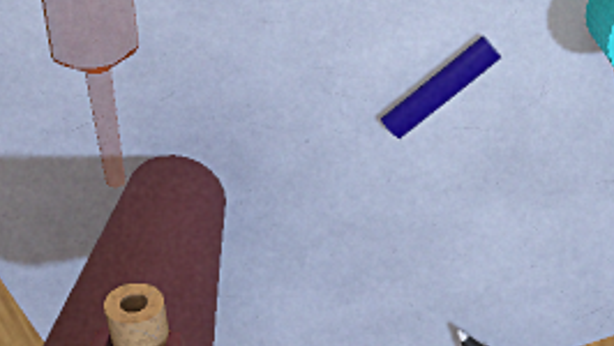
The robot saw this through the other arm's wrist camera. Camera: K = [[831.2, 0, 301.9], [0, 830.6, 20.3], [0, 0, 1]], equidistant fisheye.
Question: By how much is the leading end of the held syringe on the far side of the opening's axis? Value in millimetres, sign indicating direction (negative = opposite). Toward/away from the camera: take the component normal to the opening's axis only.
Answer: 3
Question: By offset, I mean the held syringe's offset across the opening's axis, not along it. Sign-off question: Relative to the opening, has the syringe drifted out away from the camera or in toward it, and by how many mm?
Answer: Out away from the camera, 3 mm
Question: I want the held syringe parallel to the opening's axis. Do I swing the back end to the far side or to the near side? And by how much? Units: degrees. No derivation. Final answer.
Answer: 0 degrees
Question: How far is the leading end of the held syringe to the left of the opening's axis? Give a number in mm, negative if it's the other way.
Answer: -1
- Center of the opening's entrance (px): (133, 302)
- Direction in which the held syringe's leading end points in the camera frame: [0.03, 0.92, 0.40]
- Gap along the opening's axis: 22 mm
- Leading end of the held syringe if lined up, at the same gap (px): (112, 192)
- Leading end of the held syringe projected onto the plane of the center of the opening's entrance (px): (136, 291)
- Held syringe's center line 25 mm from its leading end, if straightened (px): (91, 26)
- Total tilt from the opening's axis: 0 degrees
